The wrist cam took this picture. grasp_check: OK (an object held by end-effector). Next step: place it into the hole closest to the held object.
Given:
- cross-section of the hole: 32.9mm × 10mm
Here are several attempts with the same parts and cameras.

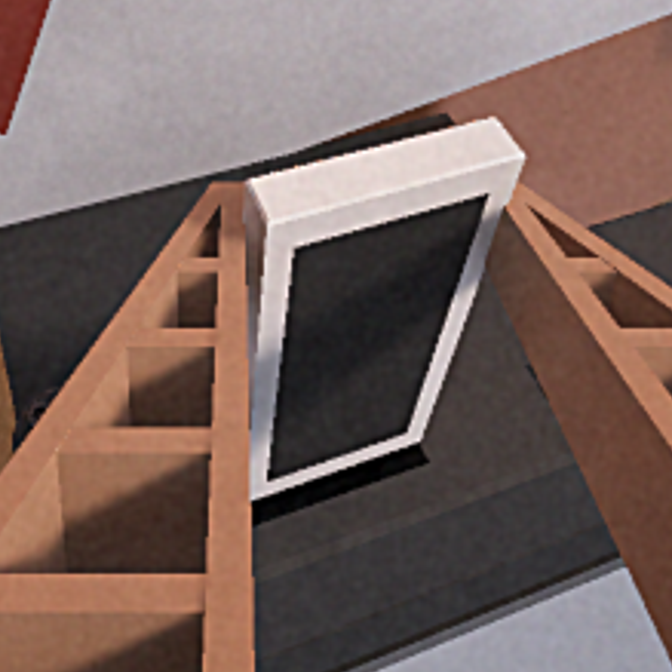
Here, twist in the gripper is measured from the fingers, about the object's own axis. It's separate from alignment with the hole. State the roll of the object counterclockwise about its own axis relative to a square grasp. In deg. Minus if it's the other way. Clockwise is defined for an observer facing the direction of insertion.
20
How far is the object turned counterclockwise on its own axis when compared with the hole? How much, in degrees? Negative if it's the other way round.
0
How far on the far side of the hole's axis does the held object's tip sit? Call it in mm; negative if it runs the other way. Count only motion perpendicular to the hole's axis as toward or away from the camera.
0
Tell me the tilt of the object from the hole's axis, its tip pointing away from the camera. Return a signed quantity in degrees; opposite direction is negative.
0
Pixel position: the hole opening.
(322, 467)

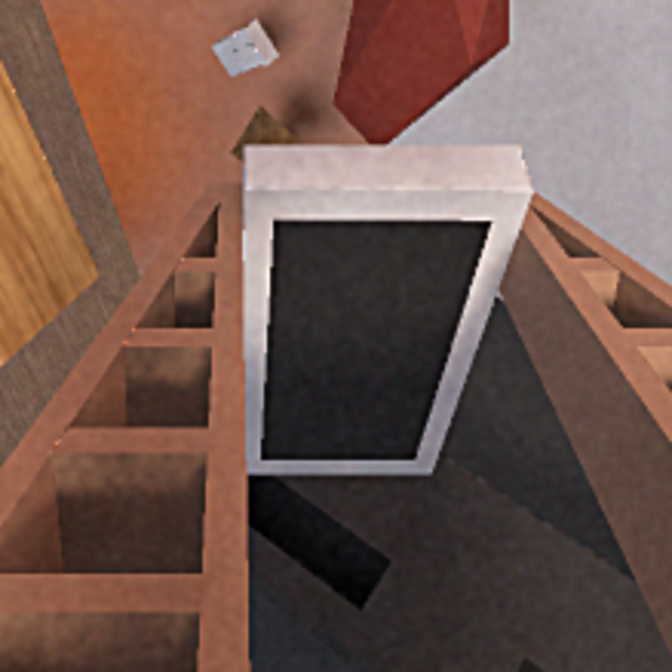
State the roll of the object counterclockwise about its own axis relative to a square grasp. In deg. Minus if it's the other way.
0
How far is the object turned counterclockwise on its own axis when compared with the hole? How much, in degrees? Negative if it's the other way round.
37
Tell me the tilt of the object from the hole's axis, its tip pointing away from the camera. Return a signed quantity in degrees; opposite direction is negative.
2
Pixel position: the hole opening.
(295, 525)

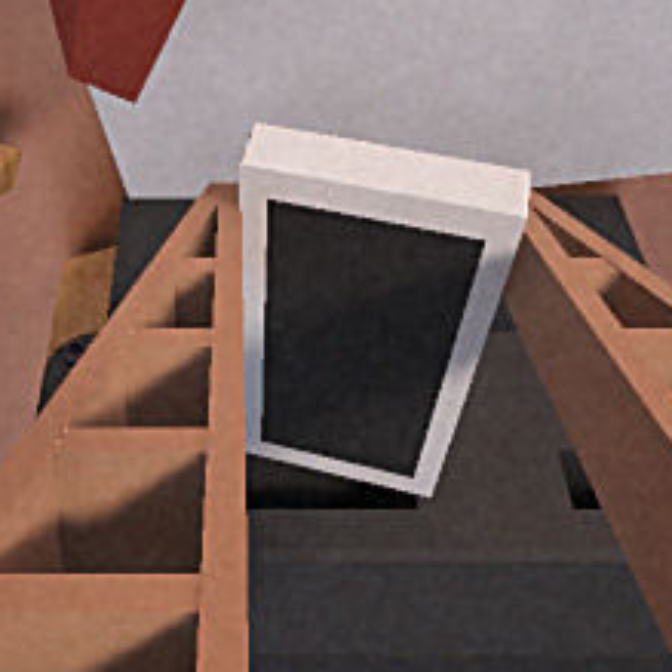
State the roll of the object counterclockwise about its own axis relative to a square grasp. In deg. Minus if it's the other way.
-15
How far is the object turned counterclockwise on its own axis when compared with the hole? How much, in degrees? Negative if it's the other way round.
-15
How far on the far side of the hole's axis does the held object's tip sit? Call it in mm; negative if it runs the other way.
1
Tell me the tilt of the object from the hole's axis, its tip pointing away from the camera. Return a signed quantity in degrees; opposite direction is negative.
2
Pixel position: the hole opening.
(309, 478)

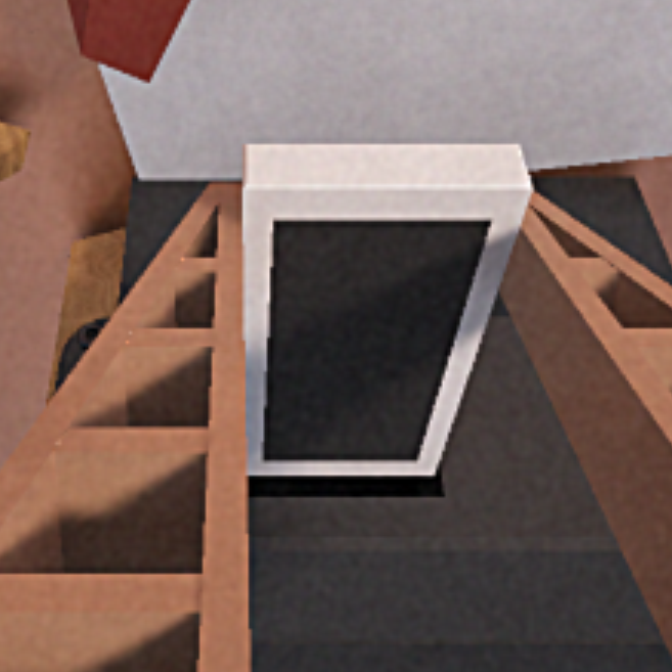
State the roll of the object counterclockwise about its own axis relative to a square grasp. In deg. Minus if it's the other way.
0
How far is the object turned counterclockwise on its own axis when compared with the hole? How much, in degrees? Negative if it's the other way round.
0
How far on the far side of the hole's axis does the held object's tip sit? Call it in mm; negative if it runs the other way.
0
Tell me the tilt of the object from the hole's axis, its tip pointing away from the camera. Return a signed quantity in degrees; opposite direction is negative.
0
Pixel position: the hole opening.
(334, 465)
